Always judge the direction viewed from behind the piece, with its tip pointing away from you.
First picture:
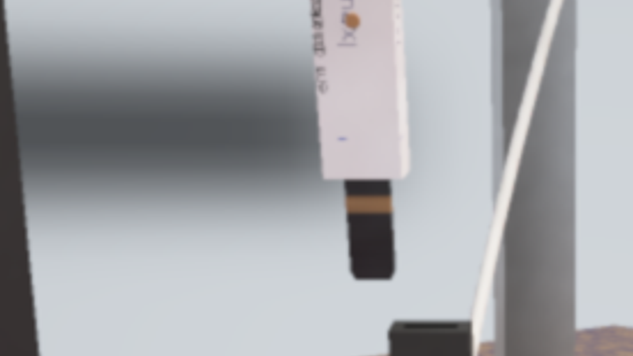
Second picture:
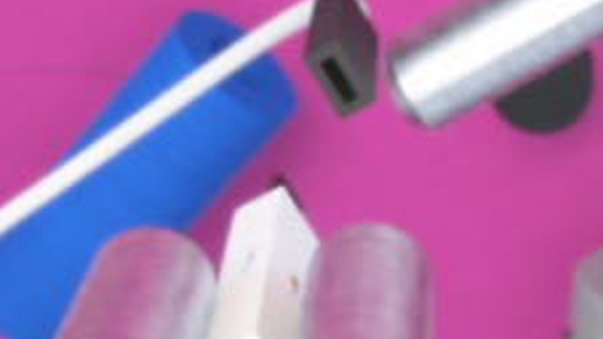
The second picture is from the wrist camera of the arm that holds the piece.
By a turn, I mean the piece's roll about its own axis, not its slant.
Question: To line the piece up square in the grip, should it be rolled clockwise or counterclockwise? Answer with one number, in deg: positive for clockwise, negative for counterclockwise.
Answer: 27.5
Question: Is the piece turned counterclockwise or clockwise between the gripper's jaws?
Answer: counterclockwise
